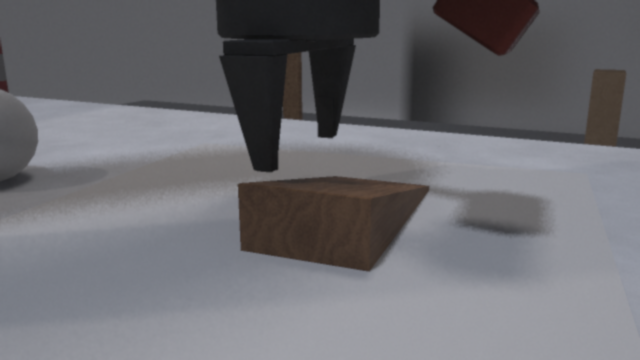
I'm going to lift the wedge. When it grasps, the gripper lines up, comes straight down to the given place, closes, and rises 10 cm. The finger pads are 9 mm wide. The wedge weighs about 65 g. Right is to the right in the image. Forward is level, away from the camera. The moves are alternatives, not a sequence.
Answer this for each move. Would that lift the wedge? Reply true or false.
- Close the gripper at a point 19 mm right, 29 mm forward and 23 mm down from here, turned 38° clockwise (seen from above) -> false
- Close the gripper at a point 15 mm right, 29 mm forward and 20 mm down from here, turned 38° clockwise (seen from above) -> false
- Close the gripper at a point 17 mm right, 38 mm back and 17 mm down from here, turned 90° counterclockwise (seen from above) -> true
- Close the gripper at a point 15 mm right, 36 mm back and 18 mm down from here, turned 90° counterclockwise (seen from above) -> true
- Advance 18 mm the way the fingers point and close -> false
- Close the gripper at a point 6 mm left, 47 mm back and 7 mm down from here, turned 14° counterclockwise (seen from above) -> false
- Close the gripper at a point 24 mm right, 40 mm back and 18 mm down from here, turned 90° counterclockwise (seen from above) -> true
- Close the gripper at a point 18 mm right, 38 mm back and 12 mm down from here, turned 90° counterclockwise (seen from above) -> true
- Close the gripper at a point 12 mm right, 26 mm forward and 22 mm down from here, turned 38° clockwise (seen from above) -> false
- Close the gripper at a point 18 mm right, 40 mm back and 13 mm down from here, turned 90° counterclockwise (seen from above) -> true
